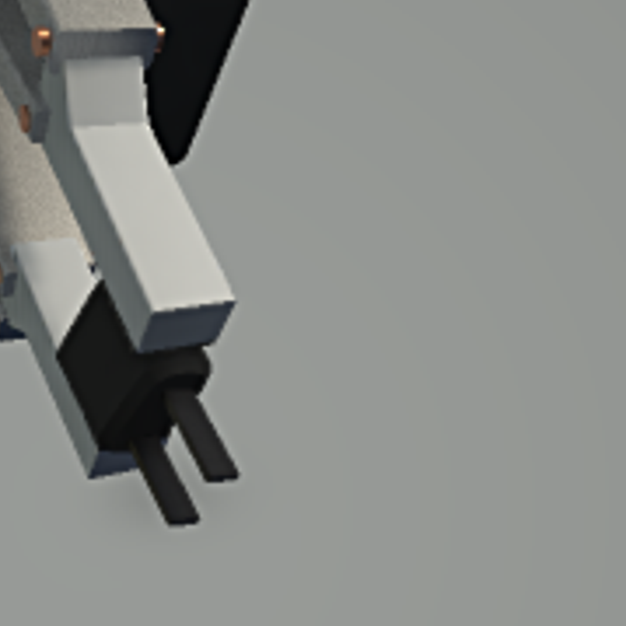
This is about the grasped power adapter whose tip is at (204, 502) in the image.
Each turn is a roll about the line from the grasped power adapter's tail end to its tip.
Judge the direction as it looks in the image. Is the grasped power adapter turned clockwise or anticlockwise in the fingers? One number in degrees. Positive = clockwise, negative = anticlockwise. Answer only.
14.8
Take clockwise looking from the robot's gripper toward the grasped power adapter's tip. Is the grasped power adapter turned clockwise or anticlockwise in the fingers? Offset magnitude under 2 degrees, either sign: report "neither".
Anticlockwise
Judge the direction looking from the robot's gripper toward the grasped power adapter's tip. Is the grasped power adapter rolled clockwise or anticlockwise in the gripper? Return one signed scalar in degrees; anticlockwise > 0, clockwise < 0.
14.8
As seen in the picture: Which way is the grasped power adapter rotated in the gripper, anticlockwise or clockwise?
Clockwise
